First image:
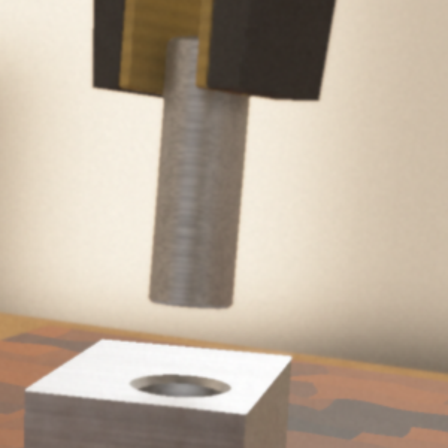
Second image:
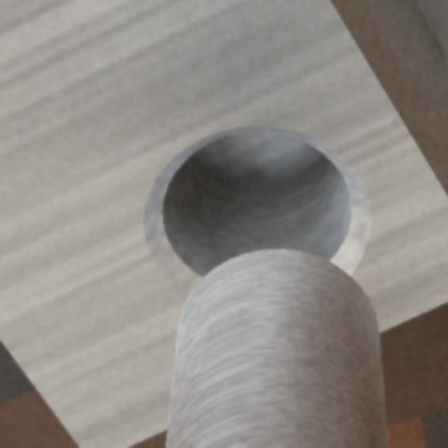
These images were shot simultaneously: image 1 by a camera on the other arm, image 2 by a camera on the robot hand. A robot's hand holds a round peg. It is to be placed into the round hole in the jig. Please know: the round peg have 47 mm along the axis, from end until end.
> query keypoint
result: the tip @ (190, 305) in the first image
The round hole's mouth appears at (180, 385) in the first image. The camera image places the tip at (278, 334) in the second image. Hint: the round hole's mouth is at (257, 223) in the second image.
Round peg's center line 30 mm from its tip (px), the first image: (203, 138)
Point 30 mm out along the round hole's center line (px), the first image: (187, 223)
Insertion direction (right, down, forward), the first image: [-0.03, 0.98, 0.21]
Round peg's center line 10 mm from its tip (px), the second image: (277, 410)
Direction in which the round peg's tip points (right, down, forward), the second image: [0.02, -0.29, 0.96]
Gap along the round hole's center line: 0.0151 m
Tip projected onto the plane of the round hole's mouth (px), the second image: (271, 219)
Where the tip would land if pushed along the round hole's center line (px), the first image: (186, 386)

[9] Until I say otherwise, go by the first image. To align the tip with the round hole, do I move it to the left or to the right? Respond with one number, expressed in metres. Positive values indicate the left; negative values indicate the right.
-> +0.0011

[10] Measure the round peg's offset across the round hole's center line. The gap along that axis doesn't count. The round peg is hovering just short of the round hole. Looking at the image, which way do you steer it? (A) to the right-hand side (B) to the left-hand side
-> B

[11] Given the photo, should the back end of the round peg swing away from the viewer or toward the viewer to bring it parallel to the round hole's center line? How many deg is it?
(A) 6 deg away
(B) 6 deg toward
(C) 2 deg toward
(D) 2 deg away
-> B

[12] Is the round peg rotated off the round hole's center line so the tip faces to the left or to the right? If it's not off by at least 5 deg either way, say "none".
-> none

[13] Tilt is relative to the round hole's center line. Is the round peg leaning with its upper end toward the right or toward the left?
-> Its upper end is leaning toward the right.

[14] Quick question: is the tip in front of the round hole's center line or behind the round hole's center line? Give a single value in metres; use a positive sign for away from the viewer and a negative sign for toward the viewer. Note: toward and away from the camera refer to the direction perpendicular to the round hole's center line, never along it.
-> -0.0004
